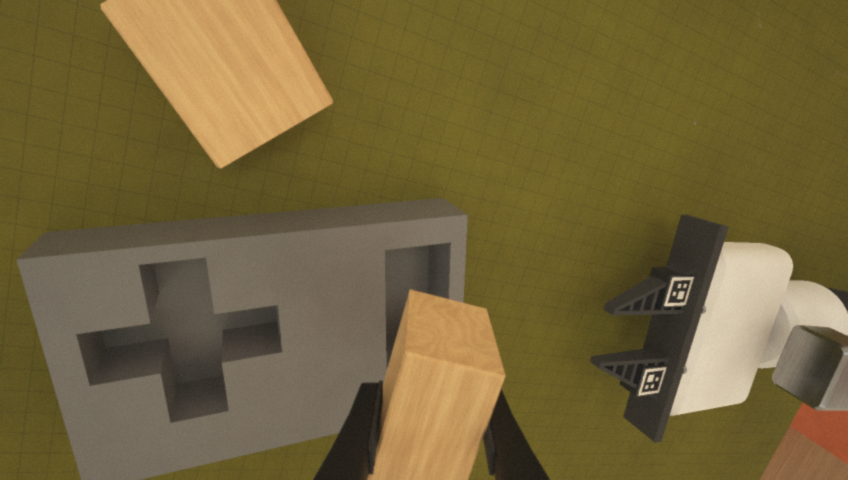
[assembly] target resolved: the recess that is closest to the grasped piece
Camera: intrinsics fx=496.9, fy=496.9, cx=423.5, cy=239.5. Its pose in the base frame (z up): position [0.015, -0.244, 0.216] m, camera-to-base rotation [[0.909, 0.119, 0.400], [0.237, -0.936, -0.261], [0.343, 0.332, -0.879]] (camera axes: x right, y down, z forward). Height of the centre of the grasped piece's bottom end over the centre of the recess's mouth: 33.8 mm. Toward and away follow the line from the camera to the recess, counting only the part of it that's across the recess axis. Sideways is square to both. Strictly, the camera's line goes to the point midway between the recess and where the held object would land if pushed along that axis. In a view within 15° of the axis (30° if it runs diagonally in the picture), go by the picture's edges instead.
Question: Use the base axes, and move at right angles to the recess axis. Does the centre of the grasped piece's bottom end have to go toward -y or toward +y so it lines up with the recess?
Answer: +y

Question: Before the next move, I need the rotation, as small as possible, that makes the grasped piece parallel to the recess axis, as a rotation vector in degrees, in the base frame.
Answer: [-1, 21, 0]

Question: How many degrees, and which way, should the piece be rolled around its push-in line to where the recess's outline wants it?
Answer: 15° counterclockwise.

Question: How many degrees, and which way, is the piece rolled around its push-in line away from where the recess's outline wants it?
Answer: 15° clockwise.

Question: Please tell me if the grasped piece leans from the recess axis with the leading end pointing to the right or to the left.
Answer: Right

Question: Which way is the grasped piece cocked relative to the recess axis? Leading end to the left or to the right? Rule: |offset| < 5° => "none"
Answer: Right

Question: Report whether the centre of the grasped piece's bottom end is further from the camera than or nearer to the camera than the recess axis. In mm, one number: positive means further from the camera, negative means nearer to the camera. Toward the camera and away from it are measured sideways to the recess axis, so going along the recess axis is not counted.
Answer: 1.2

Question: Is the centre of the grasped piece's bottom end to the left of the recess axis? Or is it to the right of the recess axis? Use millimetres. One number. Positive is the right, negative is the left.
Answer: -9.9

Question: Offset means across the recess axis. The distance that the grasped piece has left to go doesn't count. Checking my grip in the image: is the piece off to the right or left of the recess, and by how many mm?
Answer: Left, 9.9 mm

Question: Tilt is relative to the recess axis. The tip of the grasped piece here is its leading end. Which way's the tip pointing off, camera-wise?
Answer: Away from the camera.

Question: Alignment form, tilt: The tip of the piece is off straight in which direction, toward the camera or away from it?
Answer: The tip is off straight by 14° away from the camera.

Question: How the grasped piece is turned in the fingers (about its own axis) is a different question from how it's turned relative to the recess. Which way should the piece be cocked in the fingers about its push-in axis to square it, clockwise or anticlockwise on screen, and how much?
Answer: anticlockwise, 15°

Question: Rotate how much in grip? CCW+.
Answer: +15°

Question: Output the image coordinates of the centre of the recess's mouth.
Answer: (417, 307)

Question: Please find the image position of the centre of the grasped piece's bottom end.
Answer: (427, 365)

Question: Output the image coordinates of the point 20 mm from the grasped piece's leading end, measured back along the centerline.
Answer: (427, 396)

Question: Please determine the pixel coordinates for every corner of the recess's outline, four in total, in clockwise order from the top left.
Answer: (384, 250), (450, 242), (446, 356), (386, 368)

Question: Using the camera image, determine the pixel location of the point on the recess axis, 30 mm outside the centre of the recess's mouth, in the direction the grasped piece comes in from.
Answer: (444, 342)

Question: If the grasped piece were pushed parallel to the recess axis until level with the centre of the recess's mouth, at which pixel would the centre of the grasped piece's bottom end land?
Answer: (400, 322)

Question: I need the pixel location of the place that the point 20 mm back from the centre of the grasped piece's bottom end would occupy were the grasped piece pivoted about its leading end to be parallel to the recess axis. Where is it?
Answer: (448, 397)
